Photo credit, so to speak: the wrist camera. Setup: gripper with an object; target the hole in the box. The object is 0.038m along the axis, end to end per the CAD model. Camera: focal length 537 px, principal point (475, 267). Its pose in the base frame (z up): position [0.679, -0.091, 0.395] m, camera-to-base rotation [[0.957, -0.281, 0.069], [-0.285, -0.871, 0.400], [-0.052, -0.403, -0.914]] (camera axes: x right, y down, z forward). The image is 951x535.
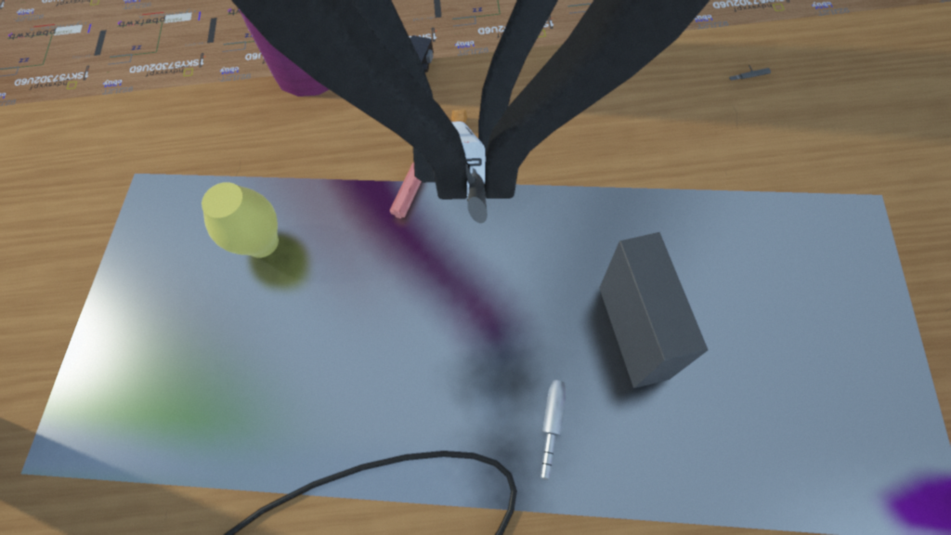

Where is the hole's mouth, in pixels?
(468, 170)
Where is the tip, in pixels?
(476, 174)
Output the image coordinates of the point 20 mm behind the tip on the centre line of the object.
(477, 190)
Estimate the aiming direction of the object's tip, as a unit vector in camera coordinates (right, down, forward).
[0.00, -0.37, 0.93]
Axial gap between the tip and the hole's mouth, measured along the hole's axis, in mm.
Hard to tell from nearly end-on: roughly 0 to 11 mm. A side view would help.
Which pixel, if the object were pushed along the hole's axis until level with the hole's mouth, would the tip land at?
(474, 170)
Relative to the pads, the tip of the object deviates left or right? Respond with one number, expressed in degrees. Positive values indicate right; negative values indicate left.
0
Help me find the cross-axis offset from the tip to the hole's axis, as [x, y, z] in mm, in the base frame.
[-1.8, 0.4, 0.3]
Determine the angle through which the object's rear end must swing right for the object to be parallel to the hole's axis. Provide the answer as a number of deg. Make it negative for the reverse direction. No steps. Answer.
7
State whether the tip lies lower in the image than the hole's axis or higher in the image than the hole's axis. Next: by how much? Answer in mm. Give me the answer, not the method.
0 mm
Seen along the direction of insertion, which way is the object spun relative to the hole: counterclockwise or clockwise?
It's spun counterclockwise.
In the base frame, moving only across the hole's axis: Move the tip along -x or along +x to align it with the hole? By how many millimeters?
-x, 2 mm
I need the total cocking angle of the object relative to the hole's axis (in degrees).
7 degrees
